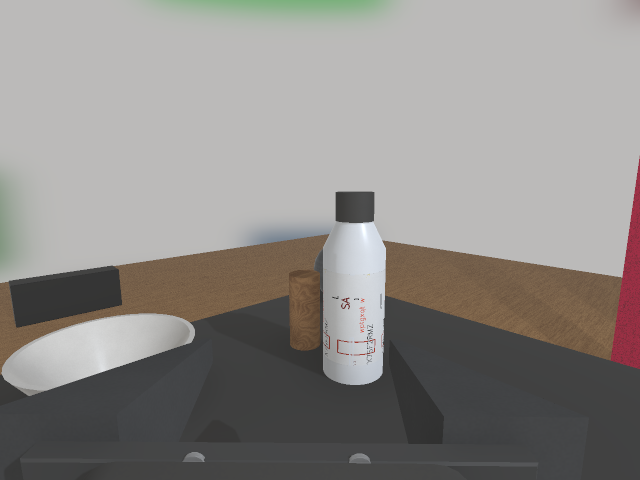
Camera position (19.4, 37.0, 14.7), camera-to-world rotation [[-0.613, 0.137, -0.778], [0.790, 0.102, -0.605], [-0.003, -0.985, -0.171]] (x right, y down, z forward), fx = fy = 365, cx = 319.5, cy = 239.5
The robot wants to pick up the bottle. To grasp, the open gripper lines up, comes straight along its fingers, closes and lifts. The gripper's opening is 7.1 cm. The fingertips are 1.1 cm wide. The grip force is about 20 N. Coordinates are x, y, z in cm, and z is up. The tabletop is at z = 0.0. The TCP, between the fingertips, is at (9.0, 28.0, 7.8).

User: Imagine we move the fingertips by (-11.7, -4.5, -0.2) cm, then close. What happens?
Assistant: It's held firmly, and lifts cleanly.
